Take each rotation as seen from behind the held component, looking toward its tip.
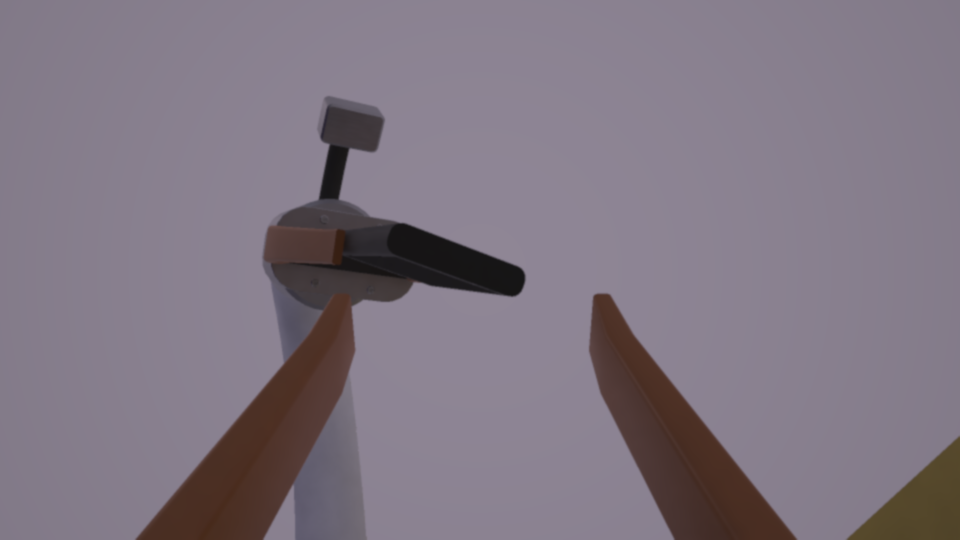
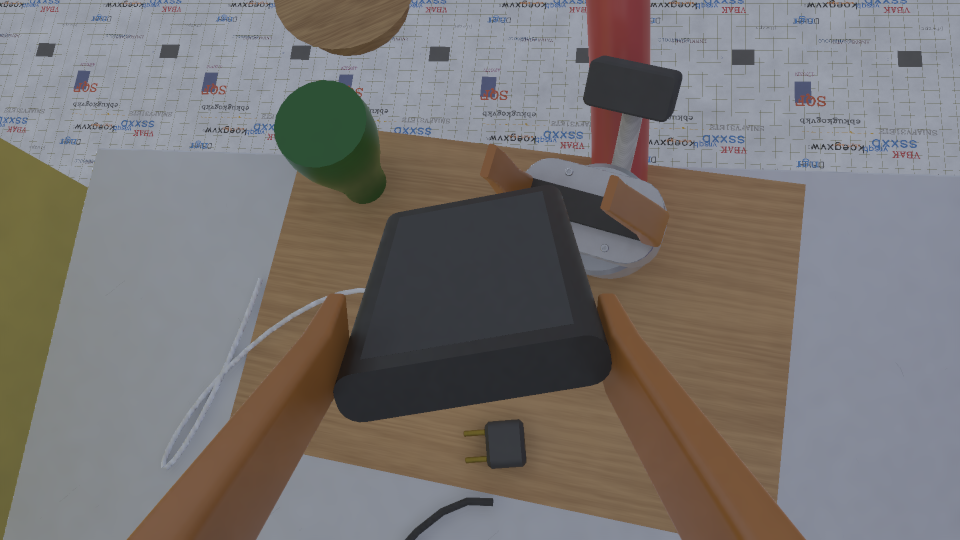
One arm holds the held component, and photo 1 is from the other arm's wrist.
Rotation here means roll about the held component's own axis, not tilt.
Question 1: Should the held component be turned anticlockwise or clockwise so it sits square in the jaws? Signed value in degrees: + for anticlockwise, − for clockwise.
-11.1
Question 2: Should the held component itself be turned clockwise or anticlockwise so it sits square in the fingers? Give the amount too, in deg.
Clockwise, 11.1°
